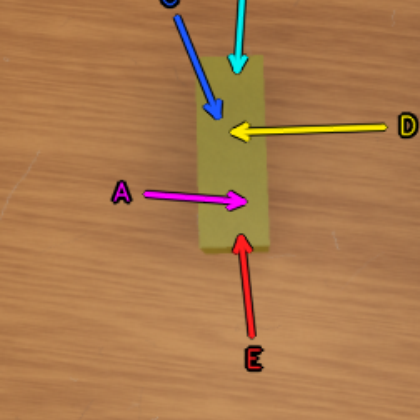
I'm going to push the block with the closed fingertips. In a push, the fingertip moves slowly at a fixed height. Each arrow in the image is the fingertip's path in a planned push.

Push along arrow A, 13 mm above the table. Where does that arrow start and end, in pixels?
From (146, 194) to (243, 201)

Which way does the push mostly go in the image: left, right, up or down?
right

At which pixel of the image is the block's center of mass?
(233, 157)

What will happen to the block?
It slides, and turns counterclockwise by about 30° (seen from above).
